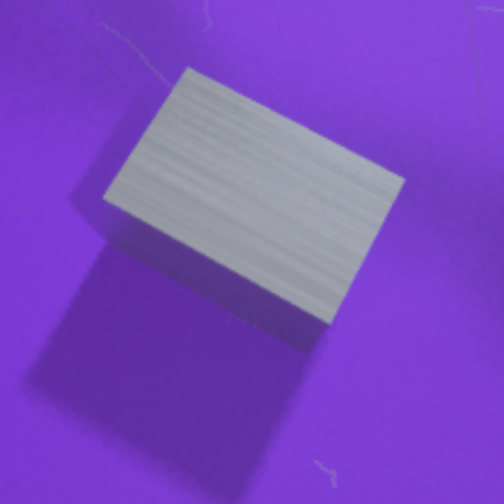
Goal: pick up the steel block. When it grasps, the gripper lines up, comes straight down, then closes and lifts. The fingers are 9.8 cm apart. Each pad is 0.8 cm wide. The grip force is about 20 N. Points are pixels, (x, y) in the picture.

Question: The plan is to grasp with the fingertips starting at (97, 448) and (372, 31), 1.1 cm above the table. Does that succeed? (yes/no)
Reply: yes
